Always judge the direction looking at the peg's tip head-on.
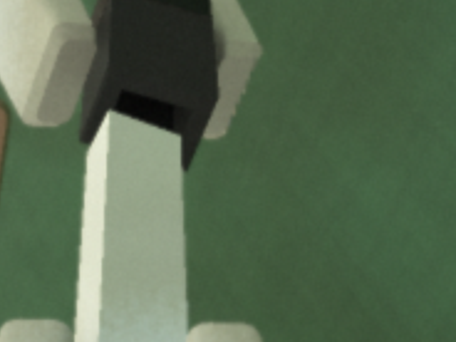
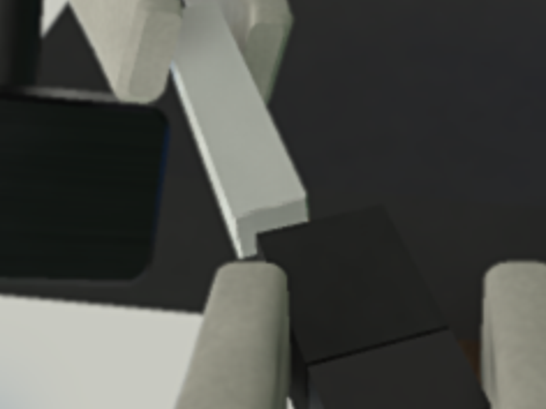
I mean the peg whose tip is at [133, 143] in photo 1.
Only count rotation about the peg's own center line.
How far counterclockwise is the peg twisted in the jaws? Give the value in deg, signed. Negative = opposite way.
22
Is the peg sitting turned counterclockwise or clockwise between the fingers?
counterclockwise
